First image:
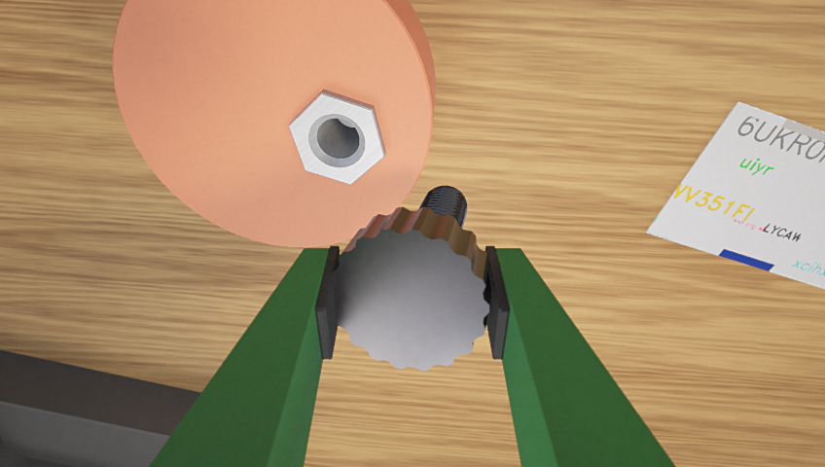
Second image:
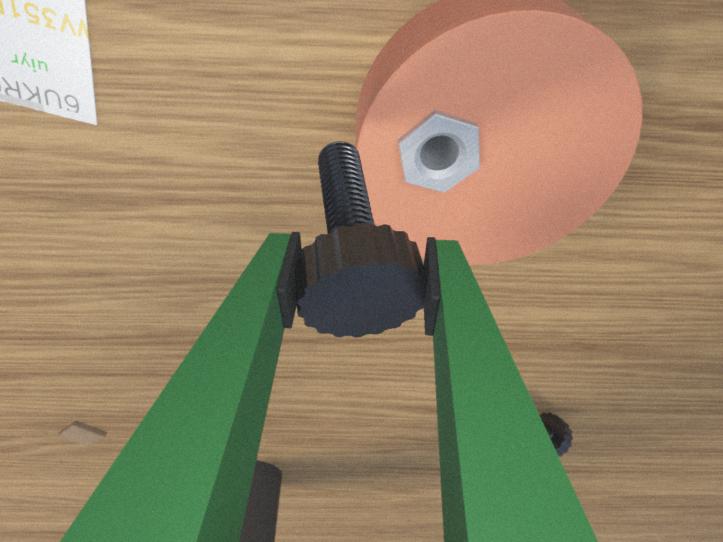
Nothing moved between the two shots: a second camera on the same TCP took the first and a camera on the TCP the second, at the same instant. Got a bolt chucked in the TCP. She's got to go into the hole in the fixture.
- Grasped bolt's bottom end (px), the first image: [445, 205]
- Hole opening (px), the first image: [336, 141]
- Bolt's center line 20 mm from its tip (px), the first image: [433, 236]
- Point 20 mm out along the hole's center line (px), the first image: [321, 172]
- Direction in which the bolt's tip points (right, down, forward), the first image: [0.20, -0.39, 0.90]
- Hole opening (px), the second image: [440, 156]
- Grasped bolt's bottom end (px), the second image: [338, 157]
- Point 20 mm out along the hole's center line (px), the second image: [449, 191]
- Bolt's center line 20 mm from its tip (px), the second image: [347, 208]
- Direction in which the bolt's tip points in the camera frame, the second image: [-0.14, -0.79, 0.59]
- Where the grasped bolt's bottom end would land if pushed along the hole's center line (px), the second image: [340, 128]
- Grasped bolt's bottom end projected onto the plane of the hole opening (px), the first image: [446, 175]
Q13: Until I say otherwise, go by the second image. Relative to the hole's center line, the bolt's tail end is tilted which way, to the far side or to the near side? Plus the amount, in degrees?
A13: 10.3° to the far side
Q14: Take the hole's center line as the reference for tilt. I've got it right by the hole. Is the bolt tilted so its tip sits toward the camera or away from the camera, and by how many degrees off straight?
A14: Tip toward the camera, 10.3°
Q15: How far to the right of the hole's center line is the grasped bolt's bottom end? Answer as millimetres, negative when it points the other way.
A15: -30.0
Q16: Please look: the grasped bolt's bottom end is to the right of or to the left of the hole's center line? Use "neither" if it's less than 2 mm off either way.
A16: Left
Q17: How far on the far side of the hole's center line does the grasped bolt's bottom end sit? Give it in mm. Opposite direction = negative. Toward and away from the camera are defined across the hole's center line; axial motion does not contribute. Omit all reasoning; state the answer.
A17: -14.6
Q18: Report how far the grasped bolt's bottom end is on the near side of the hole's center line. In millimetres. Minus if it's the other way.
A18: 14.6
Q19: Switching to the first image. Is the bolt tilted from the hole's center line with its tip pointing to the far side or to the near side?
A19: Far side
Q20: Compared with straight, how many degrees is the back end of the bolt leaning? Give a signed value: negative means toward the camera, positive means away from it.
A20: -7.1°
